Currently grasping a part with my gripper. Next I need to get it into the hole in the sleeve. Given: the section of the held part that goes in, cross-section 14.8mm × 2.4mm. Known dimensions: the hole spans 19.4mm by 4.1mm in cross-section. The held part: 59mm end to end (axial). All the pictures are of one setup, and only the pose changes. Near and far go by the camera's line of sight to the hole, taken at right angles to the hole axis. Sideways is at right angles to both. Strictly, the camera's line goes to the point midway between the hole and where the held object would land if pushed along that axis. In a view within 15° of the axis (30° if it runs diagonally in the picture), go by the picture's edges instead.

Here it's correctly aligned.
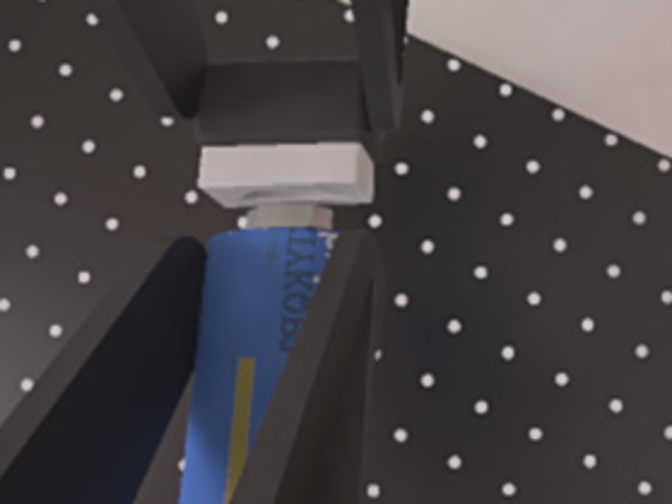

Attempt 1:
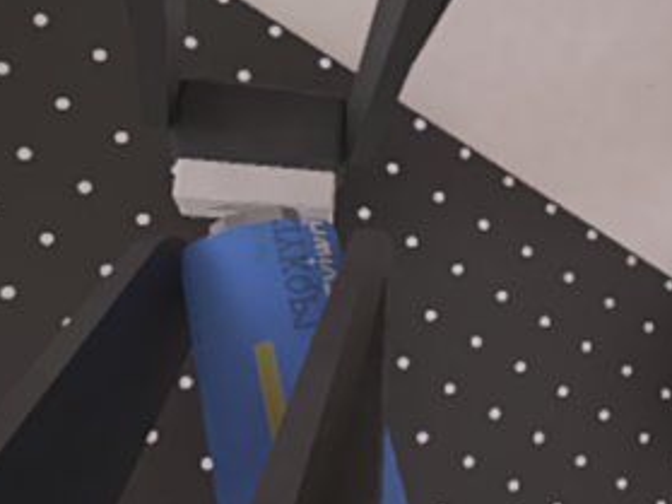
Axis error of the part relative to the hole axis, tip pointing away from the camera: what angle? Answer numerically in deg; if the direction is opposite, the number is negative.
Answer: 14

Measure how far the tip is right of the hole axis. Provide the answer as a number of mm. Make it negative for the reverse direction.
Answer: -0.7

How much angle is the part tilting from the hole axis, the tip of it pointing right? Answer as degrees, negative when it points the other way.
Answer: -14

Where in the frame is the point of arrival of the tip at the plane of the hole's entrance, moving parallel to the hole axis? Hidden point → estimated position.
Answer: (254, 194)

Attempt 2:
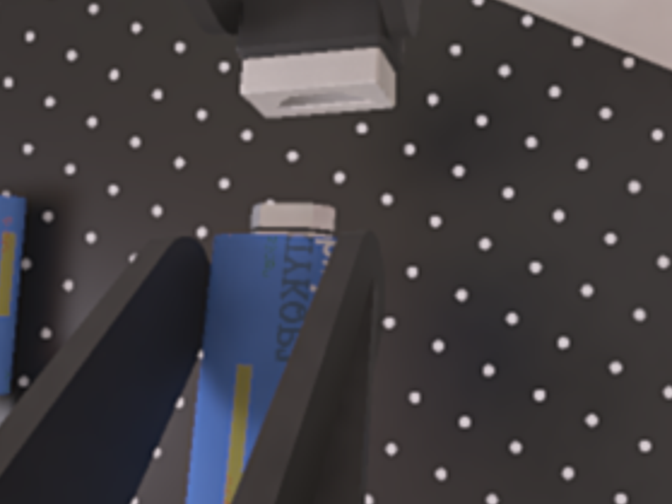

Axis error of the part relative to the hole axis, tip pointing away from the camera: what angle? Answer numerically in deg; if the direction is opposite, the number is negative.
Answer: -10

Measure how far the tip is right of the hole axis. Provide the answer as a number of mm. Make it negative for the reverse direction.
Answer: -3.6

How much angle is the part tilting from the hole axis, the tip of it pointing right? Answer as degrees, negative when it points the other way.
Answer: 1

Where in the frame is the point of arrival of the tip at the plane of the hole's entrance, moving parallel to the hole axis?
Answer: (300, 75)

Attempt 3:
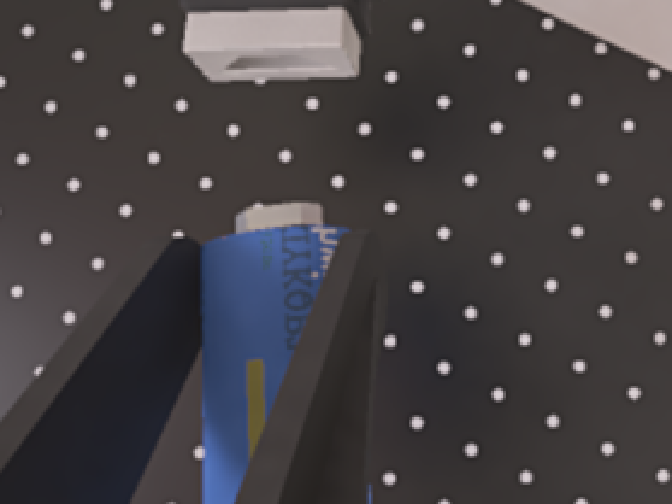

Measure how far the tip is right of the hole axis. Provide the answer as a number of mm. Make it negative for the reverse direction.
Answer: 2.4

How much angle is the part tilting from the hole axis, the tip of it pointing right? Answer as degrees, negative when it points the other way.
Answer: -6

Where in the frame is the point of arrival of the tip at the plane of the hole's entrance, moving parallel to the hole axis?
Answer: (286, 82)

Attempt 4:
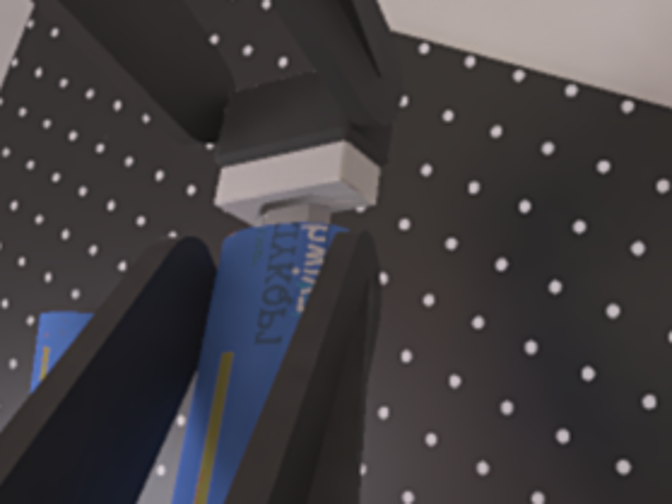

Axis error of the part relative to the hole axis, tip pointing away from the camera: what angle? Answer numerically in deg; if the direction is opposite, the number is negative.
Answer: 0

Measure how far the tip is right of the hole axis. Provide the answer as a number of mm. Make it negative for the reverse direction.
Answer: -0.2

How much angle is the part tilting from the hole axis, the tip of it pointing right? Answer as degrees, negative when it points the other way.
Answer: 0

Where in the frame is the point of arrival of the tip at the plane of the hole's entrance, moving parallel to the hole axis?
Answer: (293, 205)

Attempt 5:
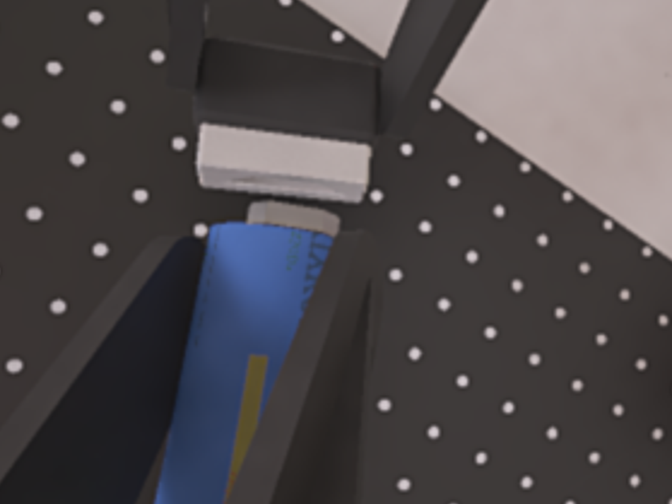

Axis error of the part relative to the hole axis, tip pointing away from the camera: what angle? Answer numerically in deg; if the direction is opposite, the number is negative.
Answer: 0

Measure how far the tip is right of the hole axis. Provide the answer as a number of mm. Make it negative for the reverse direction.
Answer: 2.2

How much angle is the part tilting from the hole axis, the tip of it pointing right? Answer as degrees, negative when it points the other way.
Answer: 4

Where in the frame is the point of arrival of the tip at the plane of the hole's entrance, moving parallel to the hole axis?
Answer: (298, 187)

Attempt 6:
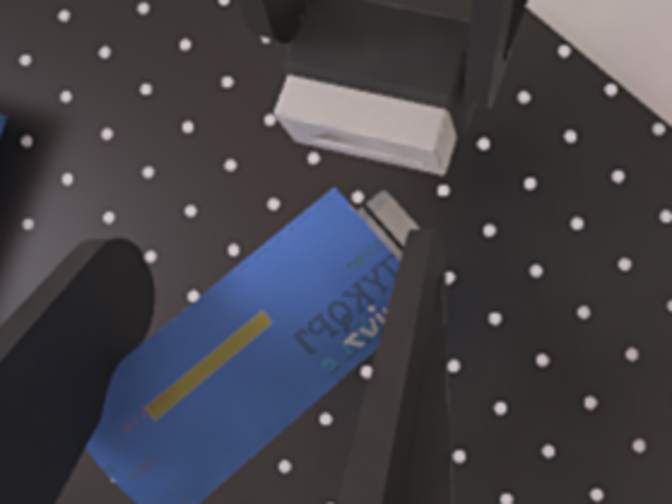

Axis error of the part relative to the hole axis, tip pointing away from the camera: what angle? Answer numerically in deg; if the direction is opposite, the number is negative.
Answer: -13

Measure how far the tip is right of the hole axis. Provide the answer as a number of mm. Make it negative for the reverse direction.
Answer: 11.5

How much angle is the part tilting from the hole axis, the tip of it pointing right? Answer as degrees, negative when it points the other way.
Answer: 31

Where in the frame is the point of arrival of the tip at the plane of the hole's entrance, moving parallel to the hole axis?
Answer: (424, 178)

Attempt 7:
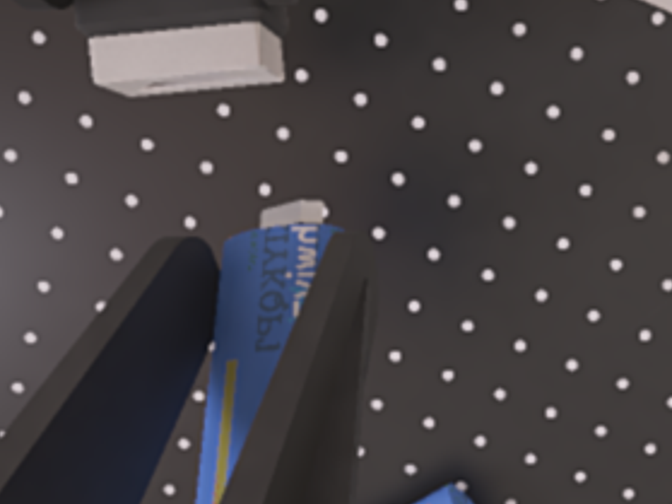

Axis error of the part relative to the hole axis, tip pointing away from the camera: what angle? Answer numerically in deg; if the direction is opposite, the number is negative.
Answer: 15

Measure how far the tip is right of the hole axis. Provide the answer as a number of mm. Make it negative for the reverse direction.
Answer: 12.4

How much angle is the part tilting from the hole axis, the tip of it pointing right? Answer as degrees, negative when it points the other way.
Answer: 10

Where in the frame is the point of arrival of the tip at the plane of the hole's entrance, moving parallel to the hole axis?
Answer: (273, 82)
